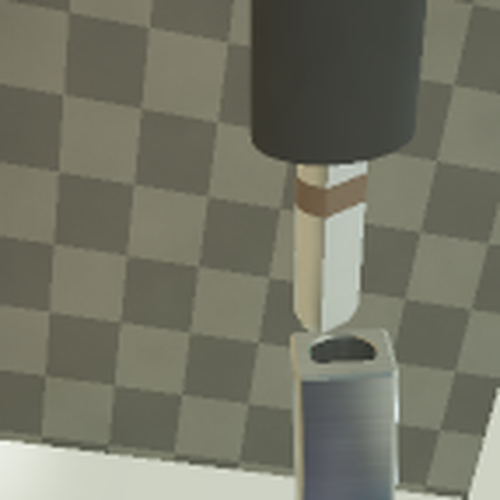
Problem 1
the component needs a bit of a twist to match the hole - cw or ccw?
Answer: cw

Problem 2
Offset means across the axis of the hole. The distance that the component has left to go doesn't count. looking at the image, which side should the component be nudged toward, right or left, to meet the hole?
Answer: right

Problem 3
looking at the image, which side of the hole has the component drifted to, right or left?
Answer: left

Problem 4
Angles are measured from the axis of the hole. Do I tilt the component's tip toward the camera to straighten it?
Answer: Yes.

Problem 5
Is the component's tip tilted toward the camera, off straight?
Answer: No.

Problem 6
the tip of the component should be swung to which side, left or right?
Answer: right

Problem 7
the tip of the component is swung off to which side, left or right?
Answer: left

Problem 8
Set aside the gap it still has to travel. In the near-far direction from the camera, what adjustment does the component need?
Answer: Move it farther from the camera.
